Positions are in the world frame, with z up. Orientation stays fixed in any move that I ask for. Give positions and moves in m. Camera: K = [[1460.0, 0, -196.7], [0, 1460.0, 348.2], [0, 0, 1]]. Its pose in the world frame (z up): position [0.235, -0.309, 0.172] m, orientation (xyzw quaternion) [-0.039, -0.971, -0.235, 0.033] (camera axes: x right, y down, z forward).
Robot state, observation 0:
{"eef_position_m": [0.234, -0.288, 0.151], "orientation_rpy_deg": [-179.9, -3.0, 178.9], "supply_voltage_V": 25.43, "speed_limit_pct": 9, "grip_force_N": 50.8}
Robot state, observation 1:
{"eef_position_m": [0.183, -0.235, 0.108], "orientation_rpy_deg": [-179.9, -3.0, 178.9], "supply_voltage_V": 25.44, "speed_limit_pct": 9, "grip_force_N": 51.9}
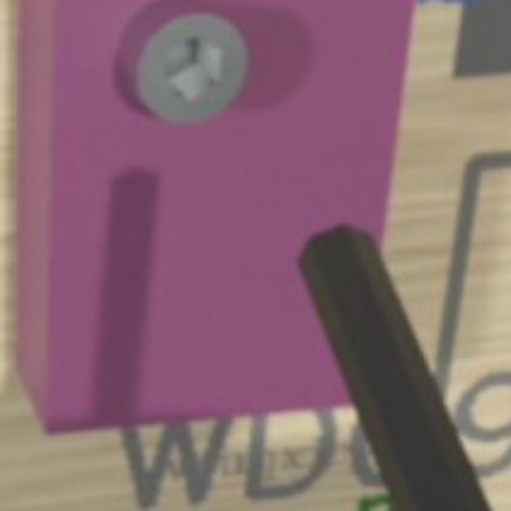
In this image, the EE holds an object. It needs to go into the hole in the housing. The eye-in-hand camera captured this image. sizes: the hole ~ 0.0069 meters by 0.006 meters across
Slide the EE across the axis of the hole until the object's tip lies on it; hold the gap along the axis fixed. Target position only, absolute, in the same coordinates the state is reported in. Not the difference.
[0.183, -0.239, 0.108]

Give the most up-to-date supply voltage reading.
25.44 V

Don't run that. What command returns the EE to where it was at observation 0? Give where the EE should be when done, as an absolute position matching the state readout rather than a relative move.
[0.234, -0.288, 0.151]

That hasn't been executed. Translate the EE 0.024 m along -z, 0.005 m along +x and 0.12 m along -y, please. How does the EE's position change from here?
[0.005, -0.120, -0.024]
